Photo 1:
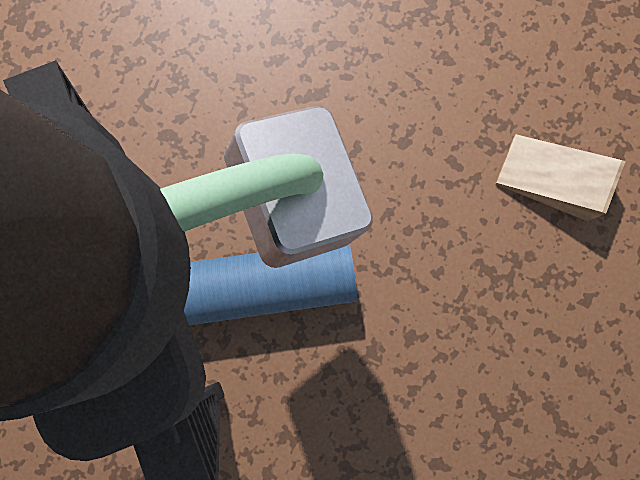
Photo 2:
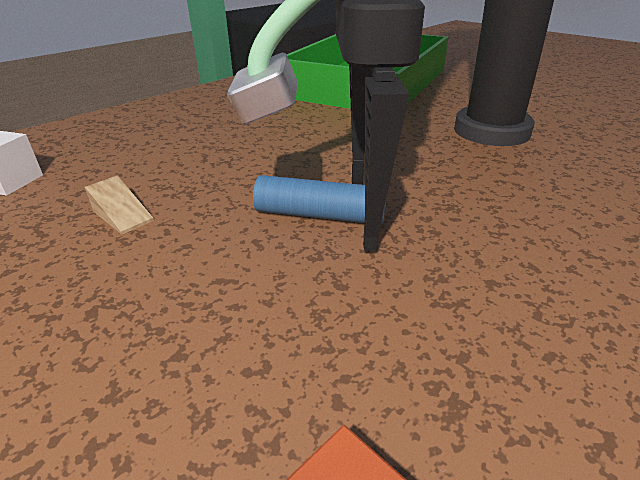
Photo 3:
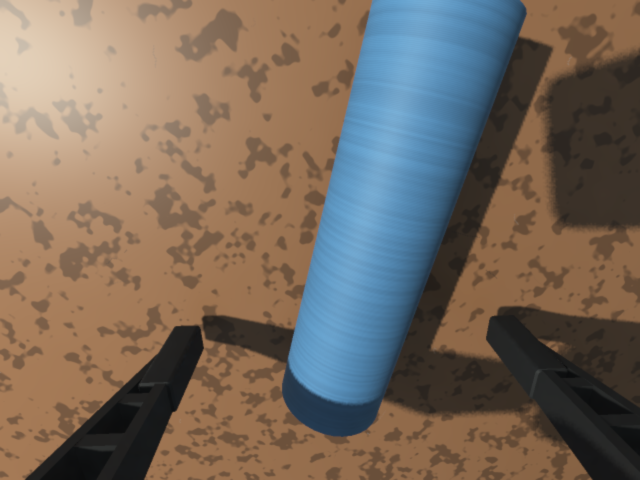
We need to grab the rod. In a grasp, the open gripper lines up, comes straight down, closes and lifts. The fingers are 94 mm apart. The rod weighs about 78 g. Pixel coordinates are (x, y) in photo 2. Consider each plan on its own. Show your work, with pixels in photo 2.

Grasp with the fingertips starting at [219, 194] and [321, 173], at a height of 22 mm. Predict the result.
Way in: clear.
The fingers overlap it by 10 mm from their tips.
They meet a corner or a slope.
That's too steep for friction to hold.
Answer: It slips out as the fingers close.

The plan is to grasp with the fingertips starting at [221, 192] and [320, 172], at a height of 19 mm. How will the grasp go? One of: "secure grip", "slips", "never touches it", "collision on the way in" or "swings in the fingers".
Way in: clear.
The fingers overlap it by 11 mm from their tips.
They meet a corner or a slope.
That's too steep for friction to hold.
Answer: slips

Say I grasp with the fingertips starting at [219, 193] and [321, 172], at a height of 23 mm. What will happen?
Way in: clear.
The fingers overlap it by 9 mm from their tips.
They meet a corner or a slope.
That's too steep for friction to hold.
Answer: It slips out as the fingers close.

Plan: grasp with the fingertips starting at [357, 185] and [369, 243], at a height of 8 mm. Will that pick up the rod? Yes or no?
Way in: clear.
The fingers overlap it by 24 mm from their tips.
Width at the pads: 33 mm
Once gripped, the pads press on it about 10° from head-on.
Weight: about 78 g
Center of mass: [320, 199], 37 mm horizontally from the middle of where it's gripped
The pads can hold that.
Answer: Yes

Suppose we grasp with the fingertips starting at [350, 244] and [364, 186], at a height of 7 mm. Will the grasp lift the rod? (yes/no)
Way in: clear.
The fingers overlap it by 25 mm from their tips.
Width at the pads: 31 mm
Once gripped, the pads press on it head-on.
Weight: about 78 g
Center of mass: [320, 199], 33 mm horizontally from the middle of where it's gripped
The pads can hold that.
Answer: yes
